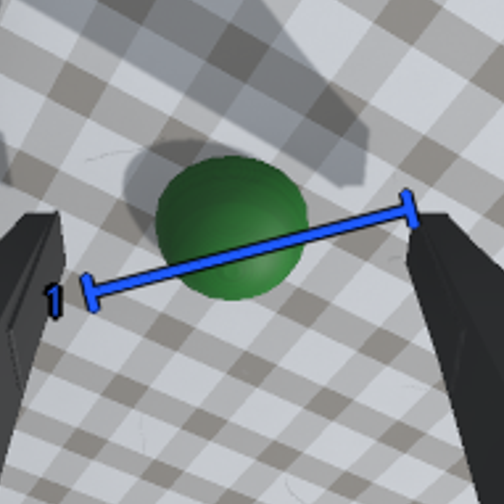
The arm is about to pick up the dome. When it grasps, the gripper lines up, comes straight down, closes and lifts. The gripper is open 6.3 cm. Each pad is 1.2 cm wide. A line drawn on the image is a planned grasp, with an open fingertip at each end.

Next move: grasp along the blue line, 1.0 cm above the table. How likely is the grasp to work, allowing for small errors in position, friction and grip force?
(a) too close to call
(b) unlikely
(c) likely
b
